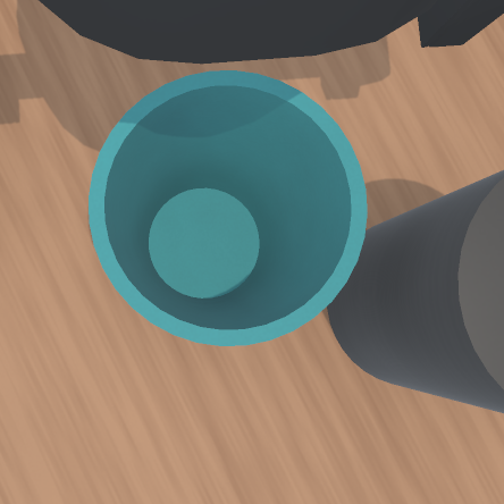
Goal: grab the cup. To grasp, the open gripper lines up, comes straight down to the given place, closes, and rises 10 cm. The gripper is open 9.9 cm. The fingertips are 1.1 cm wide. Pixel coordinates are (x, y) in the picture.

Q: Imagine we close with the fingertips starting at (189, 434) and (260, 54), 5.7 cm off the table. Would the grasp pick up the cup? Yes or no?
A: Yes
